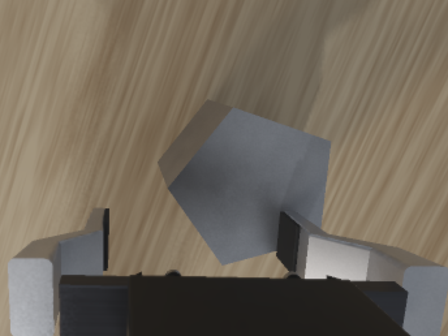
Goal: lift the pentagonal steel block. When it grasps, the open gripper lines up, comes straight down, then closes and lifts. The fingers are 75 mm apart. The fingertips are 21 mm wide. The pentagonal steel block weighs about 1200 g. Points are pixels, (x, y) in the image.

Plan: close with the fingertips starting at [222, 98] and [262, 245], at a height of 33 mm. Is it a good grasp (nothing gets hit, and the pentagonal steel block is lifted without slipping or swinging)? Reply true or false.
true
